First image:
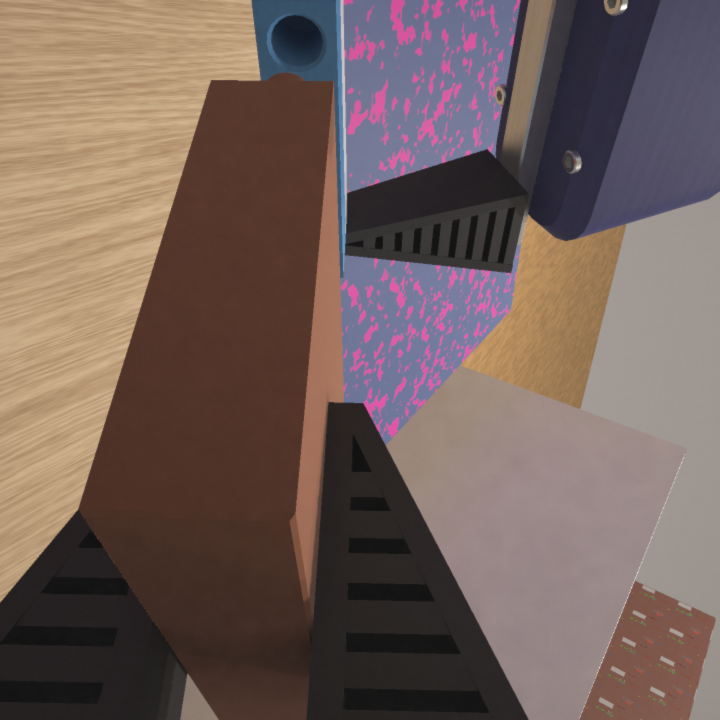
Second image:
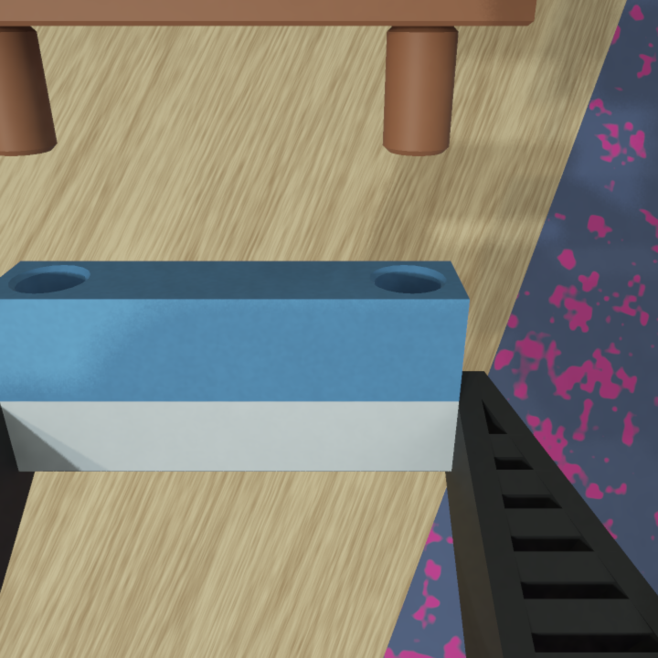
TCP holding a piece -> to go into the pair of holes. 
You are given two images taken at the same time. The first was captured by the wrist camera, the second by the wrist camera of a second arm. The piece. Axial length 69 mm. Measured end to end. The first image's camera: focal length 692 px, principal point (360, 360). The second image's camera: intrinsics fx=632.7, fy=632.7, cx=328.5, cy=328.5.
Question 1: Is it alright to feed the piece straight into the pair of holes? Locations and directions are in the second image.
Yes. It's lined up and straight, so guide it straight in.

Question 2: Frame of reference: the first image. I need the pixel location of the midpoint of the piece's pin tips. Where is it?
(298, 217)

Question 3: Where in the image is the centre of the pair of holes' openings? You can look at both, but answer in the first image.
(305, 163)

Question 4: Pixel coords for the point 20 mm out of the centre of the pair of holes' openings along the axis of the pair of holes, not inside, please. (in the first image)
(296, 237)

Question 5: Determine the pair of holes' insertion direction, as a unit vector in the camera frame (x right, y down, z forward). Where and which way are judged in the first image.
[0.02, -0.77, 0.64]

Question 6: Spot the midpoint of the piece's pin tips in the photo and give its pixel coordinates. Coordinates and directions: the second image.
(219, 150)

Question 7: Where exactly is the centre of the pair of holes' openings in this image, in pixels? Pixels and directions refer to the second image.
(228, 278)

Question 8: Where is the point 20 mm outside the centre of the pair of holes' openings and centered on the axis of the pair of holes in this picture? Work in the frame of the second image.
(215, 102)

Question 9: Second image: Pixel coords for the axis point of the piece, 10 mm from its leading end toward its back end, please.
(211, 50)

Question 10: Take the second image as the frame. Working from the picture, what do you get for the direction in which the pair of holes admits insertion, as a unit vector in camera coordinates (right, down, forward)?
[0.00, 0.90, 0.44]

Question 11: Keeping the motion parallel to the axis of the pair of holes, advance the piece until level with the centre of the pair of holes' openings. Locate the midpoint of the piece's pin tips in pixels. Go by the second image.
(228, 278)

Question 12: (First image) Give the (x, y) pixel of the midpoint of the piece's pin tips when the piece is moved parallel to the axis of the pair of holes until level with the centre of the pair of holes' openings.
(305, 163)
